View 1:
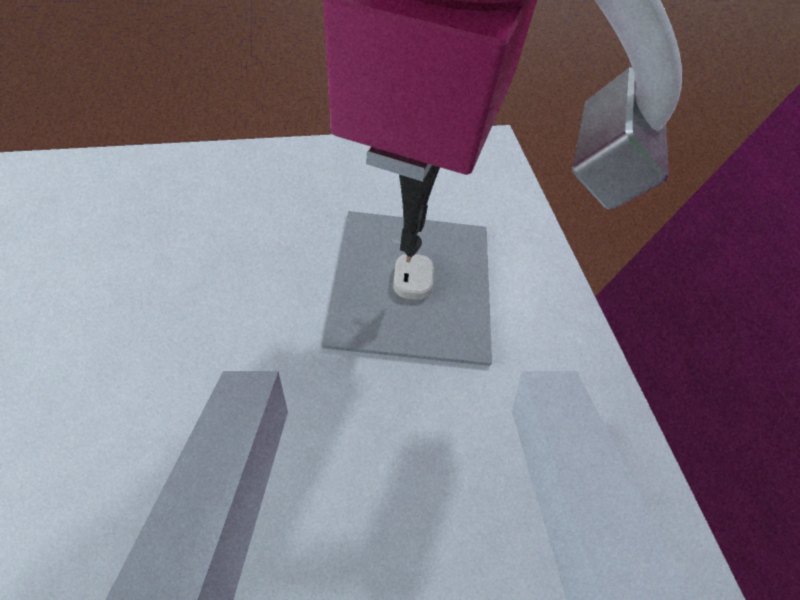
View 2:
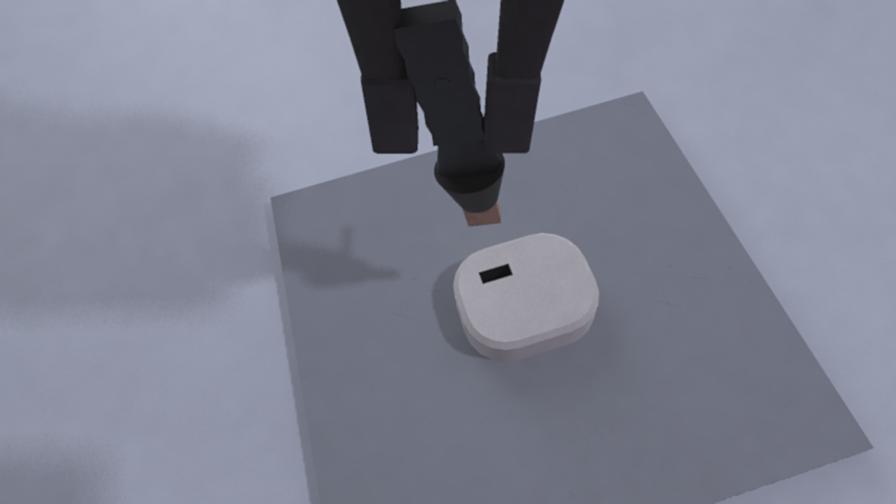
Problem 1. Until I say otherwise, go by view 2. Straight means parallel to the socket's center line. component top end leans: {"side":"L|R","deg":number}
{"side":"L","deg":6}

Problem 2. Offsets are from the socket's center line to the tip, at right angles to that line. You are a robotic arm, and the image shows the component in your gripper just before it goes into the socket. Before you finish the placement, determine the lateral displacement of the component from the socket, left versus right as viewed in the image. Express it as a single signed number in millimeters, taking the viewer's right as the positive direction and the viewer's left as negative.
-1.9 mm

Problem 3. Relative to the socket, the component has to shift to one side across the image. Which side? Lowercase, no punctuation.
right

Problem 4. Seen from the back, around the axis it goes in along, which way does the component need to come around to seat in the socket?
Counterclockwise

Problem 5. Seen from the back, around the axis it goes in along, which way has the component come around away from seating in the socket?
Clockwise

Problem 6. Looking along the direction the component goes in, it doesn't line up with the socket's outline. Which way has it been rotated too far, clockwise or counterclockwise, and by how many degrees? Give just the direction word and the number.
clockwise 16

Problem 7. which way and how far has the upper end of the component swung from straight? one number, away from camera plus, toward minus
-2°

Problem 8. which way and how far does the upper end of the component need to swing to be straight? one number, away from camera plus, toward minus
+2°
